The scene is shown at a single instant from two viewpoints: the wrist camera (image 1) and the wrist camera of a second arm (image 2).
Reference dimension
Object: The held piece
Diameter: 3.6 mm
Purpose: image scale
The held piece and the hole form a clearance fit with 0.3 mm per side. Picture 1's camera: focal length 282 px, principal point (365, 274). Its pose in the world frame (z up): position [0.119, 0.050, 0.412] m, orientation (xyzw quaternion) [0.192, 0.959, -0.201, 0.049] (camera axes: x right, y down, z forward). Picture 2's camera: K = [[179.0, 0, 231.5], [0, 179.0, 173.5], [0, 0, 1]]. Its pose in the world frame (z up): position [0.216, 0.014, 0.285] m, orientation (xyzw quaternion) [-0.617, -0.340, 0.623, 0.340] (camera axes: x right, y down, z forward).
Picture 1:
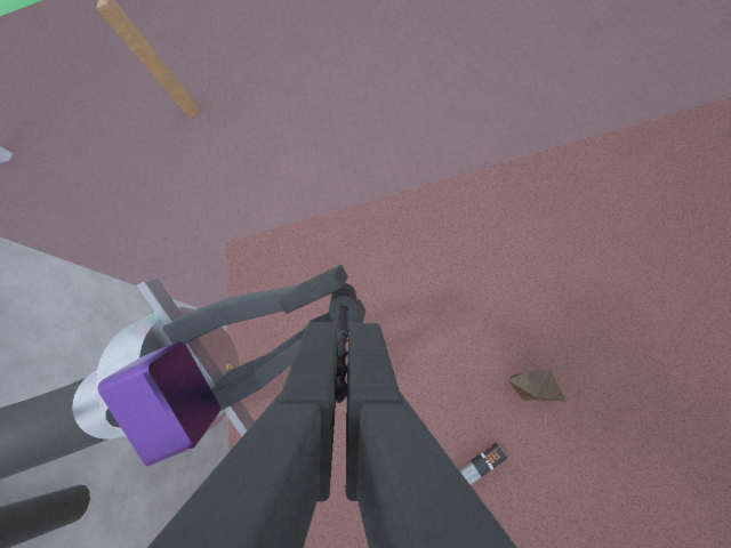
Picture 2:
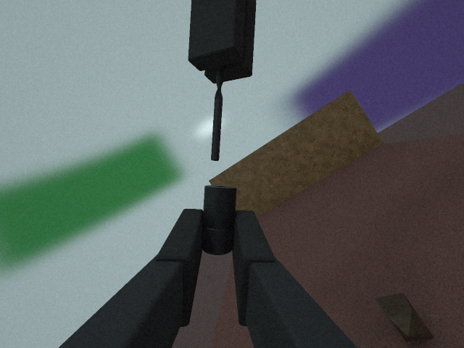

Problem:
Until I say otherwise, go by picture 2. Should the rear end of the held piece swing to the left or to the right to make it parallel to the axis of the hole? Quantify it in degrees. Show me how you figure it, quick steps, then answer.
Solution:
Leading end at (214, 160)
30 mm back along its center line: (219, 93)
If it were straight, that would be at (218, 93)
The difference has a component of 0.2 px to the right
At about 2.25 px/mm, that's 0.2 / 2.25 = 0.1 mm
Its rear end leans asin(0.1 / 30) = 0° that way
=> 0 degrees

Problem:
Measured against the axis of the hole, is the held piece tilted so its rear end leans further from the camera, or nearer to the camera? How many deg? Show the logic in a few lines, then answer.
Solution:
If it were straight, the held piece would be seen about 94° from end-on
It's seen about 94° from end-on
Its rear end leans 94 - 94 = 0°
=> 0 degrees

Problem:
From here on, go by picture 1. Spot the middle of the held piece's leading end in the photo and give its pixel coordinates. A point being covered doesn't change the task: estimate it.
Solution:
(343, 310)

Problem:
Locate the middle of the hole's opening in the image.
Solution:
(343, 310)

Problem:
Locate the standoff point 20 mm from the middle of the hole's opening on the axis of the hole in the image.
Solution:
(343, 325)

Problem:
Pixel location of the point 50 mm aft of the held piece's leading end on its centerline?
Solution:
(342, 371)

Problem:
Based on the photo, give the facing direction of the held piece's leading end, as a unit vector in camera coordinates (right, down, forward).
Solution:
[-0.07, -0.20, 0.98]

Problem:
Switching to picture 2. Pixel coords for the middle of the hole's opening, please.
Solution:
(220, 186)

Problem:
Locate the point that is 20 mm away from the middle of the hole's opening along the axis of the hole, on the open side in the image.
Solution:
(223, 141)

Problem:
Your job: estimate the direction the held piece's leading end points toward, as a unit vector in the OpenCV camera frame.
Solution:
[-0.06, 1.00, -0.01]

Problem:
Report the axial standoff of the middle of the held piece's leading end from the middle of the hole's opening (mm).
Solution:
11.3 mm

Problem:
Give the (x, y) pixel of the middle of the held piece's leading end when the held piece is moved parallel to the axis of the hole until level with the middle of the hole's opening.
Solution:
(213, 185)

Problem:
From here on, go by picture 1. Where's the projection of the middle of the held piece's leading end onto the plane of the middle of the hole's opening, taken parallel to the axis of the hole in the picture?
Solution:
(343, 302)

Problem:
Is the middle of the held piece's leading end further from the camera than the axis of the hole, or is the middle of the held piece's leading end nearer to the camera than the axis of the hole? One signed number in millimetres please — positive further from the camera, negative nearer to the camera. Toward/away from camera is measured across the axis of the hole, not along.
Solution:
-3.8
